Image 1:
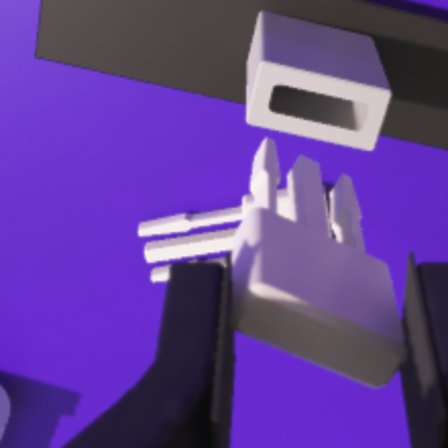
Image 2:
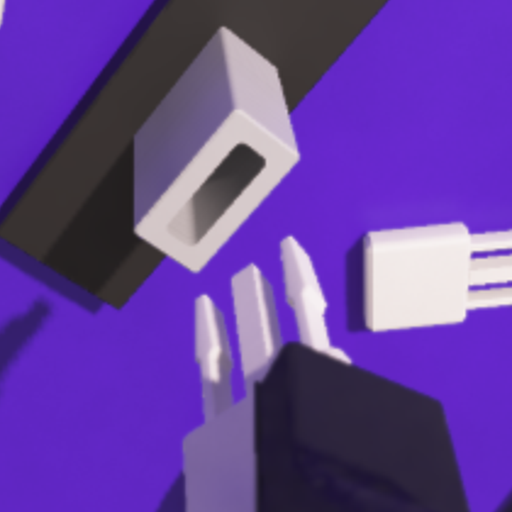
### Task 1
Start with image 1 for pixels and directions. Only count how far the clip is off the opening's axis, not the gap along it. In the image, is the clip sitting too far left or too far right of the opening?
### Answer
Left
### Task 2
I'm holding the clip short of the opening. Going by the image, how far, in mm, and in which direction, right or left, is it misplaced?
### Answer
4 mm, left
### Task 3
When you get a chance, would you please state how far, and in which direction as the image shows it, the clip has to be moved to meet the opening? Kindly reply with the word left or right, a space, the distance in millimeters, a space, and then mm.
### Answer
right 4 mm
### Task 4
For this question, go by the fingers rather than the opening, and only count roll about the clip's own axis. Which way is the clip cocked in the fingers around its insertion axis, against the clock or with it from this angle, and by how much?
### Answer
With the clock, 28°
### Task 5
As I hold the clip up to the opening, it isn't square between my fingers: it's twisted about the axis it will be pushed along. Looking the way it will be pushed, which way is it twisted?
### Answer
Clockwise
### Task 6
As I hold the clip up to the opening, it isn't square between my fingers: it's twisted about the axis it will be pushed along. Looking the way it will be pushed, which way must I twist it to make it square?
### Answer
Counterclockwise
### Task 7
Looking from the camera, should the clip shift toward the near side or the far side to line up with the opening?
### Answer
Far side
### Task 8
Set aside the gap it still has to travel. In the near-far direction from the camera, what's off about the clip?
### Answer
It's too near the camera.
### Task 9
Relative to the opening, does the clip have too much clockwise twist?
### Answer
Yes.
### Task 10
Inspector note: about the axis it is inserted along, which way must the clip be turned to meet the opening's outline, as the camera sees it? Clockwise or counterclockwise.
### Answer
counterclockwise
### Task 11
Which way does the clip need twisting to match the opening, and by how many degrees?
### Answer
Counterclockwise, 14°
